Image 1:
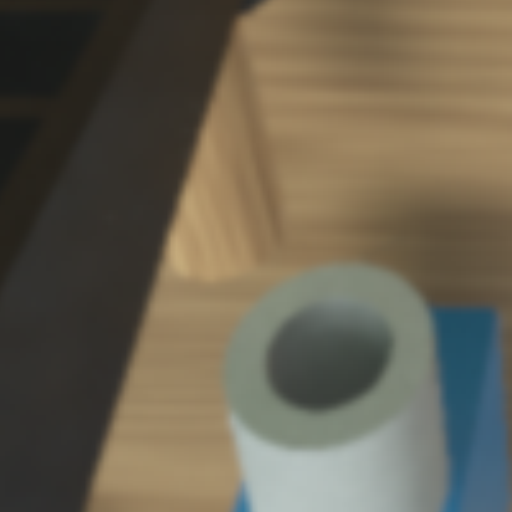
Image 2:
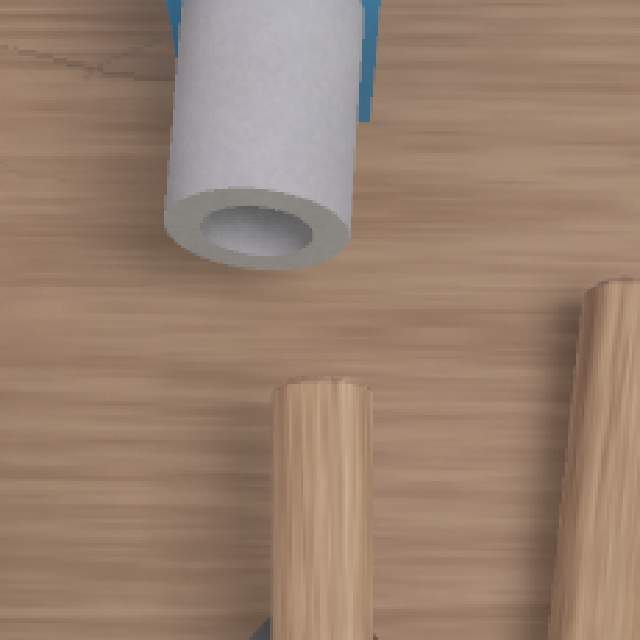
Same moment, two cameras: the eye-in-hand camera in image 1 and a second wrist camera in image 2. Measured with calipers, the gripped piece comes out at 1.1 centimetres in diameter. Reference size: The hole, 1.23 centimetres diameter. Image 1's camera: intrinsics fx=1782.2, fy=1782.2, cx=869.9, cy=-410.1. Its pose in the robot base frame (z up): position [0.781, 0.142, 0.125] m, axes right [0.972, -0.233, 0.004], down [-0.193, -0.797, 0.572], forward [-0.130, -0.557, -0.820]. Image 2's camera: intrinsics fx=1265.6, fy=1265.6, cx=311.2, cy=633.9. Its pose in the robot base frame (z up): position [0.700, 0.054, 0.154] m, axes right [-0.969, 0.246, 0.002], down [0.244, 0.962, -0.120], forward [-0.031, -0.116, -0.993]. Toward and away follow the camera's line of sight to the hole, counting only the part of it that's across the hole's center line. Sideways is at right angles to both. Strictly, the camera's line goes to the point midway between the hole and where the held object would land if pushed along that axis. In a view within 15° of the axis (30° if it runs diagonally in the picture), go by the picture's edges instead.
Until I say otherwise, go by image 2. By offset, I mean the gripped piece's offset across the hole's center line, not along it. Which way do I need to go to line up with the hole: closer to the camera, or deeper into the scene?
Closer to the camera.
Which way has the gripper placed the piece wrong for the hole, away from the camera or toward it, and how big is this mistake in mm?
Away from the camera, 0.9 mm.
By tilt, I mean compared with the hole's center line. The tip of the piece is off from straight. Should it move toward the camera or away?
away
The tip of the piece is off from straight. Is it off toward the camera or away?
toward
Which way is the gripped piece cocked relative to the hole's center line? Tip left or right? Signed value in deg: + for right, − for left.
-4
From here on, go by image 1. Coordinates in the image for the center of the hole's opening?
[329, 353]
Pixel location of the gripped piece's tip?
[229, 238]
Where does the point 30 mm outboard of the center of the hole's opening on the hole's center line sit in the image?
[297, 162]
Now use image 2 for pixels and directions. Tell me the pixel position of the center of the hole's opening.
[257, 231]
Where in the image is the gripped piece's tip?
[322, 386]
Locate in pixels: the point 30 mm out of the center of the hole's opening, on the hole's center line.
[237, 500]
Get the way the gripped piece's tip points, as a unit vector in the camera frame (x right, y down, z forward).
[0.00, -1.00, 0.07]
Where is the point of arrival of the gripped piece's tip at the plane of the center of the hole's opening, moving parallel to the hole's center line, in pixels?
[331, 241]
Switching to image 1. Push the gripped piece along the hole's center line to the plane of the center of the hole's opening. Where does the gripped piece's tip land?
[250, 338]
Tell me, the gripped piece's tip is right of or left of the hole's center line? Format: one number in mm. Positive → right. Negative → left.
-7.0
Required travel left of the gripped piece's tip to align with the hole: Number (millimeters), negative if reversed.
-7.0
